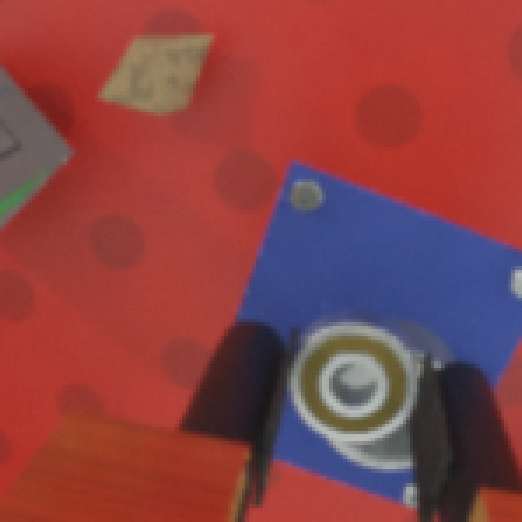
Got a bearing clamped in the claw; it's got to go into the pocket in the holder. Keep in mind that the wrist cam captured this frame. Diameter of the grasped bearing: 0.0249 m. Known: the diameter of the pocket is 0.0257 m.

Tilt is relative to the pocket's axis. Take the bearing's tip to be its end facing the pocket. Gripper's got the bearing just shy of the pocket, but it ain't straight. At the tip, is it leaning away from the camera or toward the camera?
Away
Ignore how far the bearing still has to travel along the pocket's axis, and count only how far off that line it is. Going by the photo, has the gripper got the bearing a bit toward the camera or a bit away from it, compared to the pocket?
A bit toward the camera, 11 mm.
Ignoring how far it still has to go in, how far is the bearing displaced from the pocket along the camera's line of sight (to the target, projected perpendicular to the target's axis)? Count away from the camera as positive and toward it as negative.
-11 mm
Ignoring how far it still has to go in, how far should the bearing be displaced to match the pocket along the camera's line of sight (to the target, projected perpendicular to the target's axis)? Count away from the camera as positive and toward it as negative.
+11 mm
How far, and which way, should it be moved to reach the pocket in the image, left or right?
8 mm right
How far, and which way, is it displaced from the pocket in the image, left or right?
8 mm left
